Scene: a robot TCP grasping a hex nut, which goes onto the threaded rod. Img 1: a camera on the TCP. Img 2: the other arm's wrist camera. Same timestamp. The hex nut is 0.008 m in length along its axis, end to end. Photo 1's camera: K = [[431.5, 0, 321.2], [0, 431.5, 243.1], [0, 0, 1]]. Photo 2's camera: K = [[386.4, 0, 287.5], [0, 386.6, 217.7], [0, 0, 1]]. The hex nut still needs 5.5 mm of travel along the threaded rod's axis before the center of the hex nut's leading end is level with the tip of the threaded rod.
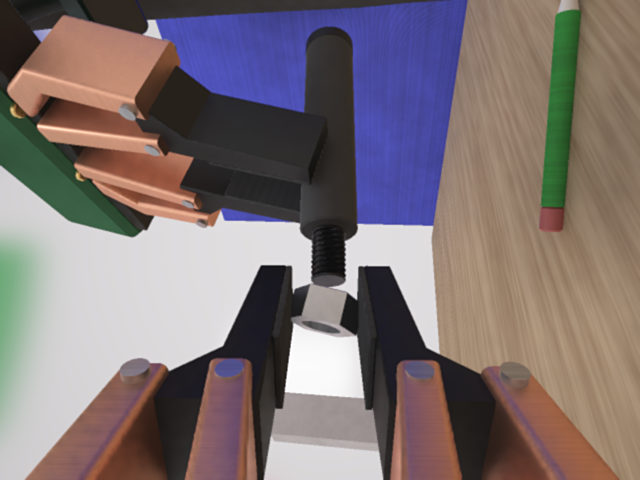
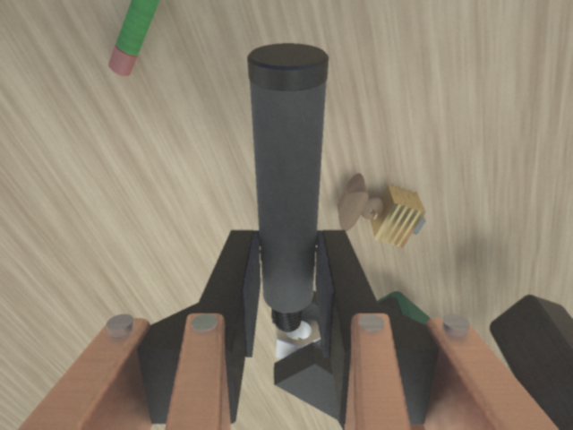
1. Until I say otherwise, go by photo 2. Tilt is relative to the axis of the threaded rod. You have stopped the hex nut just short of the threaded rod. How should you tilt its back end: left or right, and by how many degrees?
Right, 2°

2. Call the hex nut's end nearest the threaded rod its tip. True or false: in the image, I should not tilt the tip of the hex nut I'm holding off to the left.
False

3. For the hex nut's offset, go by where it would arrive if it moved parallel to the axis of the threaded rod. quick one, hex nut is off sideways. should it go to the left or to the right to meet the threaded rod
to the left

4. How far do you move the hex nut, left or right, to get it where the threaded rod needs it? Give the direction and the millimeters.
4 mm left

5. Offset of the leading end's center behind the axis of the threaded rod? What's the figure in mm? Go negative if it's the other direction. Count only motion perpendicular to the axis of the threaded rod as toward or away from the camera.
0

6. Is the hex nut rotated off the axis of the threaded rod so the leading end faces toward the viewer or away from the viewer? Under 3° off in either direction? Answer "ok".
away

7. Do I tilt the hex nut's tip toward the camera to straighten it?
Yes.
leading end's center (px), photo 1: (328, 296)
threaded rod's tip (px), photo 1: (328, 281)
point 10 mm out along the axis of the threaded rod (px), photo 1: (328, 316)
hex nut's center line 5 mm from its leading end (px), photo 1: (324, 314)
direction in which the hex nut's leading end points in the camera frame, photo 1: [0.24, -0.89, 0.37]
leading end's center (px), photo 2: (297, 329)
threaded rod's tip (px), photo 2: (288, 321)
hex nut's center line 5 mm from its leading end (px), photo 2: (297, 340)
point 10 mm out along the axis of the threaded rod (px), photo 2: (288, 337)
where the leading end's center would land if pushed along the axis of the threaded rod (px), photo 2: (297, 320)
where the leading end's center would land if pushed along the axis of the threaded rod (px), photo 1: (328, 276)
